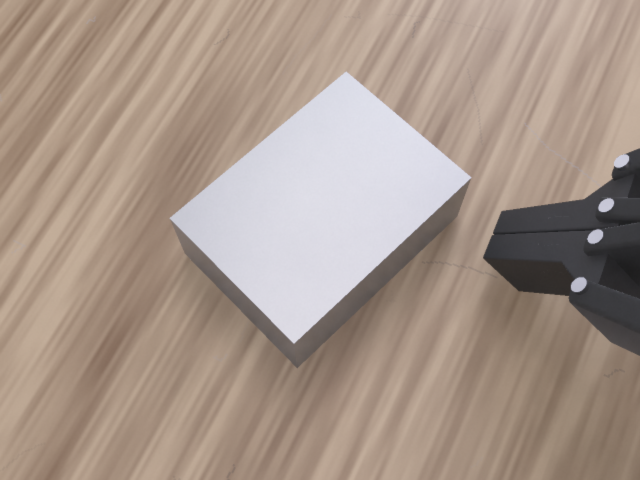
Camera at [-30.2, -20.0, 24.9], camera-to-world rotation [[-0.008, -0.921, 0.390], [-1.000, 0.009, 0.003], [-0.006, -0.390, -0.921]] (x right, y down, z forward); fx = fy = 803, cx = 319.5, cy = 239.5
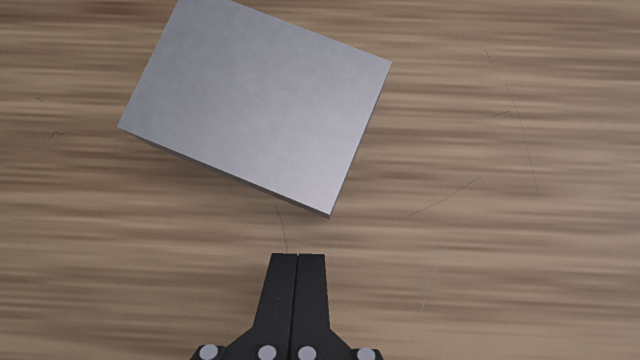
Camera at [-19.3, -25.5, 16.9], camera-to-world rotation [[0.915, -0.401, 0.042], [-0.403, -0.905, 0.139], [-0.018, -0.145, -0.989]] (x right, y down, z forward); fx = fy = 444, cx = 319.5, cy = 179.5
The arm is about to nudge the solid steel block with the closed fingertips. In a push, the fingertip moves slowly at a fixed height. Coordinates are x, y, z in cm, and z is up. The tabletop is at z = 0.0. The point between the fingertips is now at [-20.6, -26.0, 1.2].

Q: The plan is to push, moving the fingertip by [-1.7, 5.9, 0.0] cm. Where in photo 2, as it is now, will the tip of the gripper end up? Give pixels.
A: [190, 144]

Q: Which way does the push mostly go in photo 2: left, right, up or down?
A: up

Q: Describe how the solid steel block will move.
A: It slides, and turns clockwise by about 15° (seen from above).
